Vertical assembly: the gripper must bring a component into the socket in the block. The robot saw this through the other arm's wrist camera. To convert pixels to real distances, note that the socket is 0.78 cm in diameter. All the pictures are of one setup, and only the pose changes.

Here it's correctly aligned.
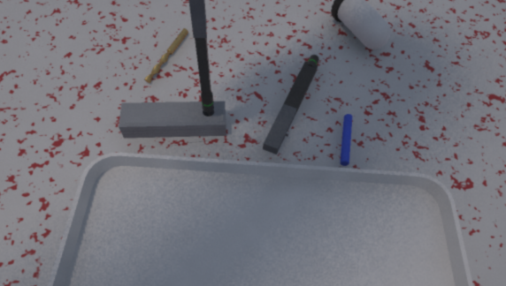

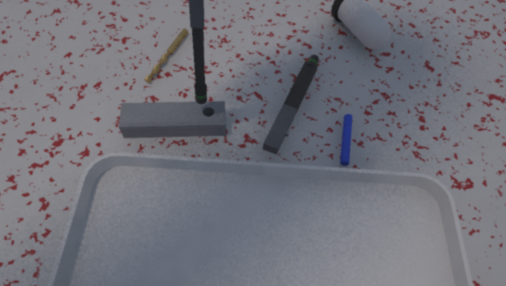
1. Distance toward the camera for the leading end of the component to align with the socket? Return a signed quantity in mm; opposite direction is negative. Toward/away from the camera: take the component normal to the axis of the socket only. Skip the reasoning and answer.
1
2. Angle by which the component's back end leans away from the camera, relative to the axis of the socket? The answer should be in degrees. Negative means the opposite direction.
-2
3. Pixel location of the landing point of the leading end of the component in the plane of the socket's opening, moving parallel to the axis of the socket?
[202, 110]
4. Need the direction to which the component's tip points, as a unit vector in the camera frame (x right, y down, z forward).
[-0.10, 0.39, 0.92]

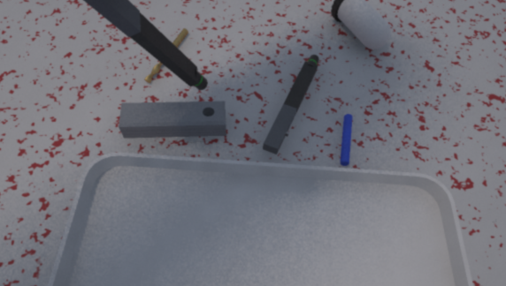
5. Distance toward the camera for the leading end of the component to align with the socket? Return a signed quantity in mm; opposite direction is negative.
-4
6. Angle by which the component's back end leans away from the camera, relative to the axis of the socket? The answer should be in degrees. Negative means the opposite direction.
-13
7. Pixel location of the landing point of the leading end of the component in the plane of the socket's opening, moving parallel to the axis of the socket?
[206, 116]
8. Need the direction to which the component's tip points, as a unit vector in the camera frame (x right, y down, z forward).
[0.40, 0.12, 0.91]

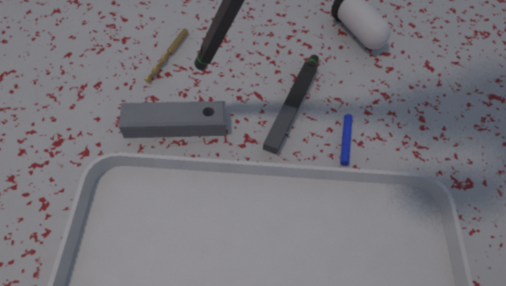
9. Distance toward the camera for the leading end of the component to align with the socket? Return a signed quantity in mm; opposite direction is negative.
8
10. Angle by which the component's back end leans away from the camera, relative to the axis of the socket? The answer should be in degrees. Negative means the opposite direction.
-11
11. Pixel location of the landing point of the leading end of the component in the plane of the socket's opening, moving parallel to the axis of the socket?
[204, 103]
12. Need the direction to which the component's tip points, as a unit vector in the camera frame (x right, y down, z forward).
[-0.44, 0.25, 0.86]
